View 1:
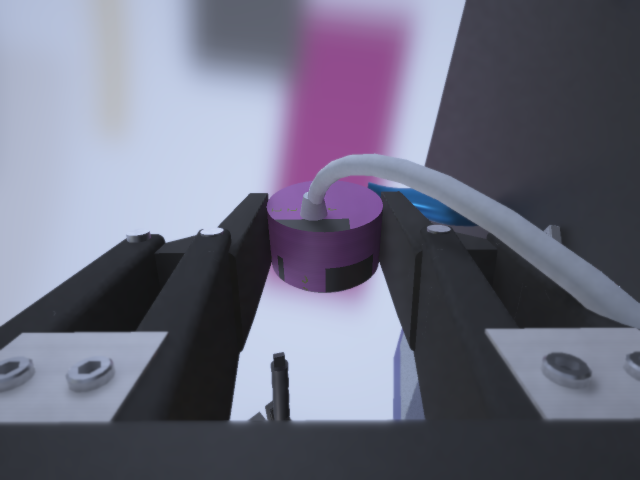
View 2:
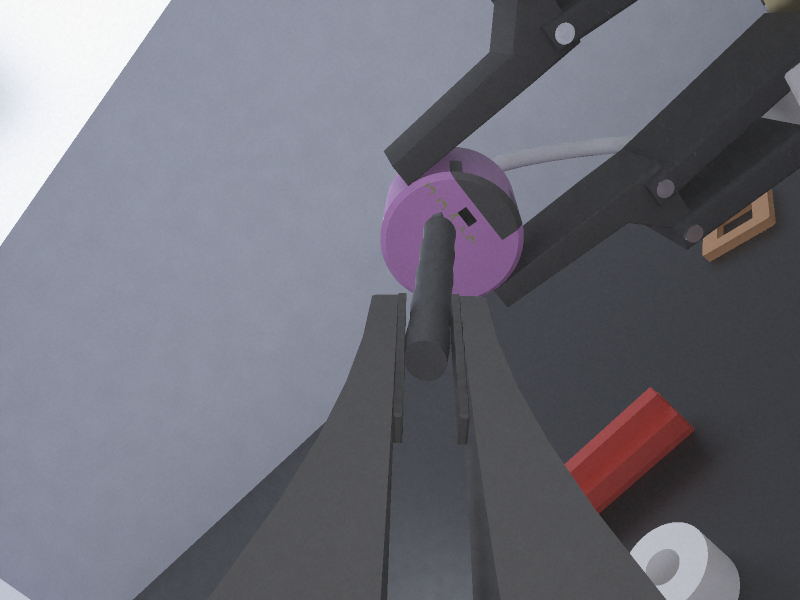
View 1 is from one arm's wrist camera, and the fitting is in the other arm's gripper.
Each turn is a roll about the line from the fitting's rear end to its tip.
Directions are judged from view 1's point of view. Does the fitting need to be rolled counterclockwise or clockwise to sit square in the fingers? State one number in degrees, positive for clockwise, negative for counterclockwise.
-23
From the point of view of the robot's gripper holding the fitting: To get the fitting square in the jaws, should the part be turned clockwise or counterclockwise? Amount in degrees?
Clockwise, 23°
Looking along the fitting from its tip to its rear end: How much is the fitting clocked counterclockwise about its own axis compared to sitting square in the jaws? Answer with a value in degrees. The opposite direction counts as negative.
-23
